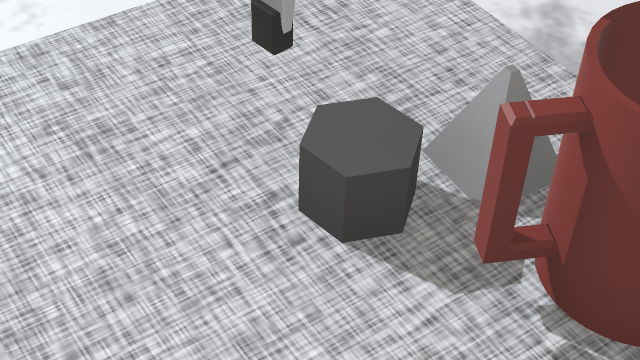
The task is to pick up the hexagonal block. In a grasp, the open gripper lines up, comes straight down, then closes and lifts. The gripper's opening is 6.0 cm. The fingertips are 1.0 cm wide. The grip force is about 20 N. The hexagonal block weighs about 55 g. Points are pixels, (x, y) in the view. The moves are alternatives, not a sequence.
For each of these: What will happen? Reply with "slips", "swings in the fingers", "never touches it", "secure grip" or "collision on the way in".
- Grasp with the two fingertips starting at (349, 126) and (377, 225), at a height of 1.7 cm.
secure grip
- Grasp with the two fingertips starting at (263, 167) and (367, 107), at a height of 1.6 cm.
slips
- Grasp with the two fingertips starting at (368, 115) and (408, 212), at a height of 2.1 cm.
secure grip
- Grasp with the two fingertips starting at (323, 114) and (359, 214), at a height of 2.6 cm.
secure grip
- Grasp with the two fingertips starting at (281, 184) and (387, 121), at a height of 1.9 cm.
secure grip
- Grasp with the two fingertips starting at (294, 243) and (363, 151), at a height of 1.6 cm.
collision on the way in
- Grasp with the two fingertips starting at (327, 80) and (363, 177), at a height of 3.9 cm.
never touches it
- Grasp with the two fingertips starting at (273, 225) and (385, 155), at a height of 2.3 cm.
collision on the way in
